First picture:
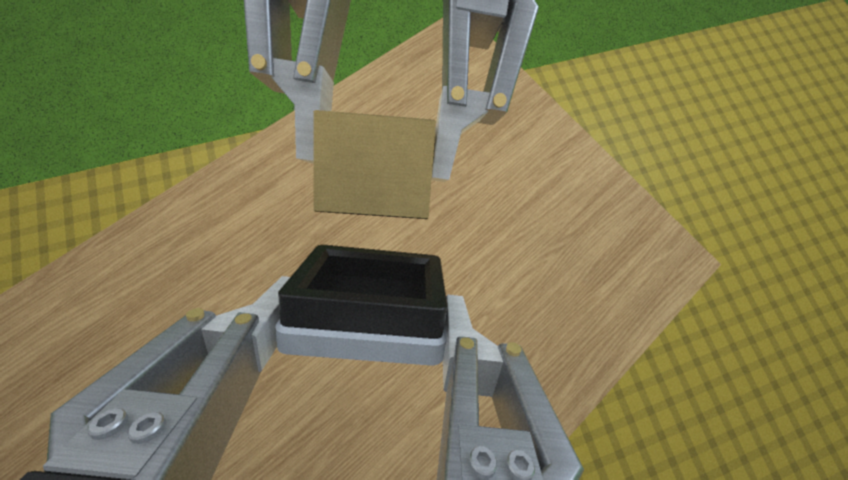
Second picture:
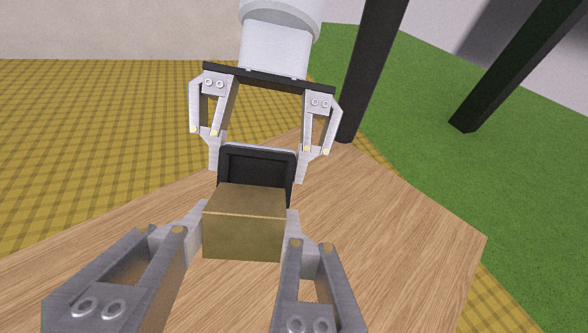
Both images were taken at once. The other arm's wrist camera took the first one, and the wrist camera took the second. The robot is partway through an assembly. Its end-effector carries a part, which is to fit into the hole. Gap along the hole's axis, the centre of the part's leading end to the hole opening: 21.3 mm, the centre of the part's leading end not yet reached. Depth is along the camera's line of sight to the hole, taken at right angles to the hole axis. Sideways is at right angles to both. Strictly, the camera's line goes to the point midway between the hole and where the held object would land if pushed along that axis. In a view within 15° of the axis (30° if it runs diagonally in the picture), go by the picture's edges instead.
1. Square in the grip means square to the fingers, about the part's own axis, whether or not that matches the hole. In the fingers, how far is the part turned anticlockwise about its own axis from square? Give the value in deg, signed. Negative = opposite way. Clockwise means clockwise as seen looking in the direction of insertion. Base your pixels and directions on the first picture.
-1
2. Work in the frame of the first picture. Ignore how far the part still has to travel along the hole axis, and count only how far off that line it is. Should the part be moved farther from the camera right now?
No
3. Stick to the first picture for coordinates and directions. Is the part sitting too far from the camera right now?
Yes
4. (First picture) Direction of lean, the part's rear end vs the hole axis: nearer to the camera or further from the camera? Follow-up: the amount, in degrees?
further, 9°
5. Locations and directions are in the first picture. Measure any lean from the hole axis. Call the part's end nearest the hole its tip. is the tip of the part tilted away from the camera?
no
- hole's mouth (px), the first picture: (372, 271)
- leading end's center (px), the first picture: (376, 211)
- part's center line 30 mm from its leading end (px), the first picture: (379, 134)
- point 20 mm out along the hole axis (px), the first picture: (375, 223)
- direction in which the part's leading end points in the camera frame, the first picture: [-0.07, 0.98, 0.21]
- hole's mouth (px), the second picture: (255, 179)
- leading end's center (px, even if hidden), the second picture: (251, 204)
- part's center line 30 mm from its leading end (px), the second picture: (244, 233)
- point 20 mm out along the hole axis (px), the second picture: (251, 186)
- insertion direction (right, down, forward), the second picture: [-0.06, -0.19, 0.98]
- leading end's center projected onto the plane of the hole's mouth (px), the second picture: (255, 194)
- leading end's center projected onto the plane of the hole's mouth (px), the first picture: (374, 258)
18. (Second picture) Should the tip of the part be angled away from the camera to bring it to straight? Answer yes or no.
yes
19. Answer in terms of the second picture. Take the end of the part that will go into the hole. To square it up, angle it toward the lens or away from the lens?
Away from the lens
